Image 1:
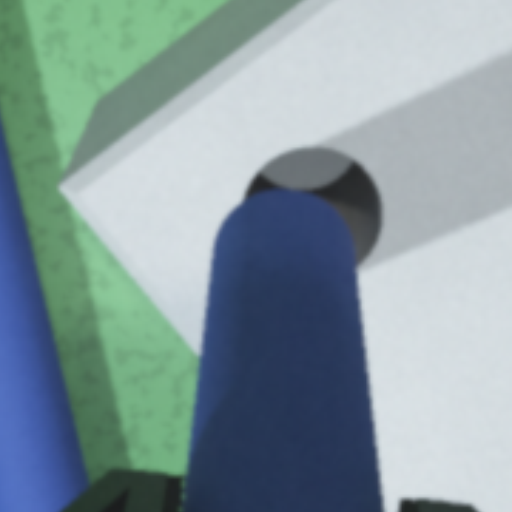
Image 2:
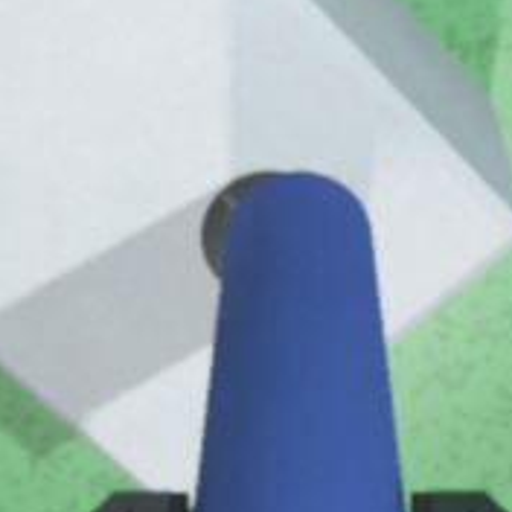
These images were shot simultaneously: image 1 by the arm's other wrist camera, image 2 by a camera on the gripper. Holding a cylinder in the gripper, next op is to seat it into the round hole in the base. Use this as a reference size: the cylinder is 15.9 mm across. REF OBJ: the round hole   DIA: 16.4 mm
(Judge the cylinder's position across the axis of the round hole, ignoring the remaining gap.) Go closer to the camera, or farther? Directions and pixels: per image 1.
Closer.
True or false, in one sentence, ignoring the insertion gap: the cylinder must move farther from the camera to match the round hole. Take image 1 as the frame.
False, it must not move farther from the camera.
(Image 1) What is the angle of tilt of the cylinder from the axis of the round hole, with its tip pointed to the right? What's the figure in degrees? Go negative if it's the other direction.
1.1
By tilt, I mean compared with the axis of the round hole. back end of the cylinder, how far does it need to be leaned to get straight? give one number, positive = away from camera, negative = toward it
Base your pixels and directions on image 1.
-3.2°
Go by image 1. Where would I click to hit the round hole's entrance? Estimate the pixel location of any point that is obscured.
(311, 216)
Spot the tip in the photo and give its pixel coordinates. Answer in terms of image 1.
(283, 257)
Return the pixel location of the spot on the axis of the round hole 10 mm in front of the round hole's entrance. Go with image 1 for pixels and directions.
(314, 242)
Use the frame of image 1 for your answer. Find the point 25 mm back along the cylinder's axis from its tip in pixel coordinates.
(283, 350)
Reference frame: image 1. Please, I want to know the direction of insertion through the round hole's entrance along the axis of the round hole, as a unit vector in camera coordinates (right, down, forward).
[-0.02, -0.36, 0.93]
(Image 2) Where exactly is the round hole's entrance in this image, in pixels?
(273, 238)
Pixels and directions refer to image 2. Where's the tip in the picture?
(299, 240)
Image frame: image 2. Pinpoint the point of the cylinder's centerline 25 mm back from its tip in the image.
(299, 334)
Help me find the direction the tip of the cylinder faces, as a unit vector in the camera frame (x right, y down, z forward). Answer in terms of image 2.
[0.00, -0.41, 0.91]
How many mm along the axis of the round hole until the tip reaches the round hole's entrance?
7.3 mm
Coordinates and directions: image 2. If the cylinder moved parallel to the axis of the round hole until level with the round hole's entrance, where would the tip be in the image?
(300, 214)
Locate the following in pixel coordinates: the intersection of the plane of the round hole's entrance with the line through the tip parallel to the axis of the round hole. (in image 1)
(282, 237)
